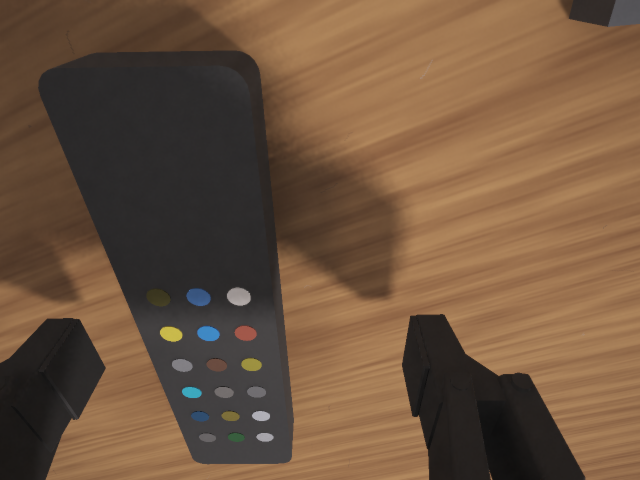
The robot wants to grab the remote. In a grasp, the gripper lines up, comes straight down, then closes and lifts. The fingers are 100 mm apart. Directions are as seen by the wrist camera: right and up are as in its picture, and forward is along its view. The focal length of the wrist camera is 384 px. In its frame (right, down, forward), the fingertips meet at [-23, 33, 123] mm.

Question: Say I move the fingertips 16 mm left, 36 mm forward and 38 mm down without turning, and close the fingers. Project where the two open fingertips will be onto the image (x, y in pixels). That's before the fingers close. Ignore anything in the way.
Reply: [106, 412] and [348, 410]

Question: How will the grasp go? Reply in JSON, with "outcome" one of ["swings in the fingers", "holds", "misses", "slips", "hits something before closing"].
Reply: {"outcome": "holds"}
